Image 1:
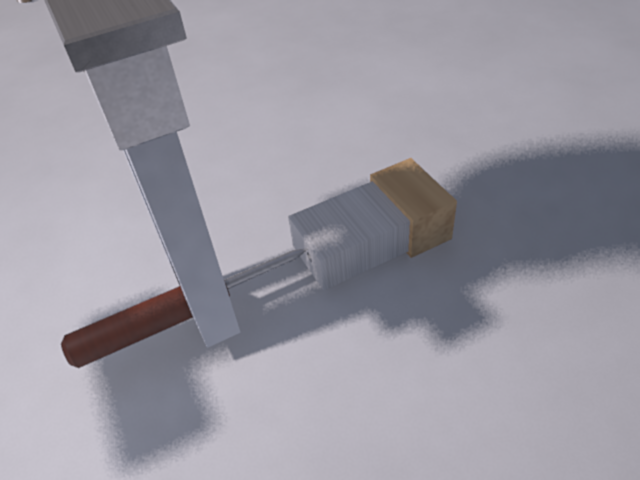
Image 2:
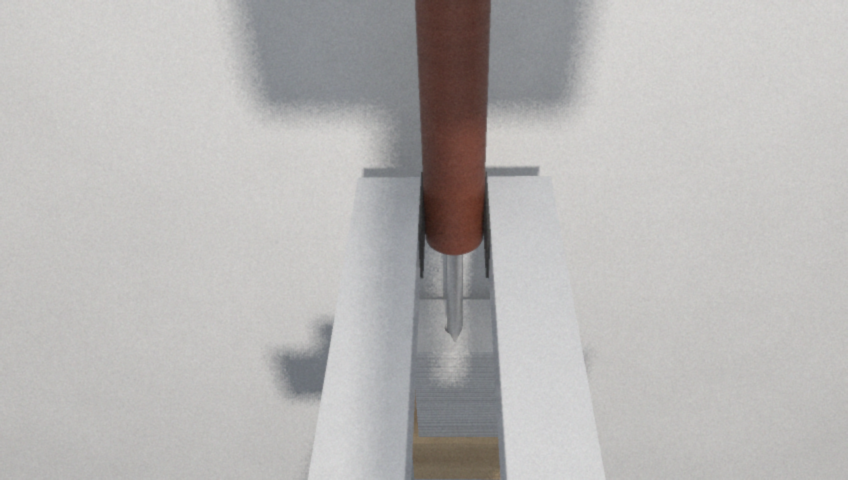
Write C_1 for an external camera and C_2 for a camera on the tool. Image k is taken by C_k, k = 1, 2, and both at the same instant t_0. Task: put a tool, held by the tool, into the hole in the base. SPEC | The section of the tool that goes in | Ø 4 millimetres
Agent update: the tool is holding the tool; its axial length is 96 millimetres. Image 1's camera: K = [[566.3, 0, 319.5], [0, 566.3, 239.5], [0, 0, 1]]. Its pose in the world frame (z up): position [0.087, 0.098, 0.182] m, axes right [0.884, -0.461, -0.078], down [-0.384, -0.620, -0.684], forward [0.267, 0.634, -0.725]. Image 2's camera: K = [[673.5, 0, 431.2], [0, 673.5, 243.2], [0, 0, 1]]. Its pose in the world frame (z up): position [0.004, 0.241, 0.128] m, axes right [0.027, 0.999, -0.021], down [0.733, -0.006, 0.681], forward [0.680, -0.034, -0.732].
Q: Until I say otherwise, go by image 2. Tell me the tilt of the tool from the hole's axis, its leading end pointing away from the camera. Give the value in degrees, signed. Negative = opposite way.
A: 0

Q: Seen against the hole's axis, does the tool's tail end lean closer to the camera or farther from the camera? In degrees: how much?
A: 0°

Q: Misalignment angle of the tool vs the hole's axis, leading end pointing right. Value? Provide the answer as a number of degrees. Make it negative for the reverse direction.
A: 0

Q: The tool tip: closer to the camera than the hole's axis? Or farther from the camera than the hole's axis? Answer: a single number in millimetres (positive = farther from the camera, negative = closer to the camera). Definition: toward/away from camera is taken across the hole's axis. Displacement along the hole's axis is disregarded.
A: -5

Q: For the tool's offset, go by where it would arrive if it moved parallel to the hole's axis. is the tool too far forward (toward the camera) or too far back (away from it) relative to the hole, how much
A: too far forward, 5 mm

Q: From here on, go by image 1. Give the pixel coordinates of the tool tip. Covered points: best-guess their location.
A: x=307, y=248

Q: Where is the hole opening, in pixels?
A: x=309, y=257

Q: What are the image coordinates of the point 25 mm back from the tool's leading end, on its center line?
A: x=249, y=274

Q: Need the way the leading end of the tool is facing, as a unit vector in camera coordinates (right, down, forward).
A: [0.88, -0.38, 0.27]

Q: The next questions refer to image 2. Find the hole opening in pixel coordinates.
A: x=453, y=327

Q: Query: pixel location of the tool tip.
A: x=454, y=341

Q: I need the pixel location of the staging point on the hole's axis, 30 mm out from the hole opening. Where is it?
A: x=452, y=245

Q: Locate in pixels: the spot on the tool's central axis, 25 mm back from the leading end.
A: x=454, y=274

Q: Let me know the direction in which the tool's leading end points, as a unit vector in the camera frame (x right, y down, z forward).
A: [0.03, 0.73, 0.68]

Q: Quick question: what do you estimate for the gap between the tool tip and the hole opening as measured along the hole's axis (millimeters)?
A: 0

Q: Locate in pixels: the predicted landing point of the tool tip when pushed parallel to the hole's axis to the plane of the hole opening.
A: x=454, y=341

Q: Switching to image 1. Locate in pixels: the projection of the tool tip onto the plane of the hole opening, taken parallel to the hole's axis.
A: x=307, y=248
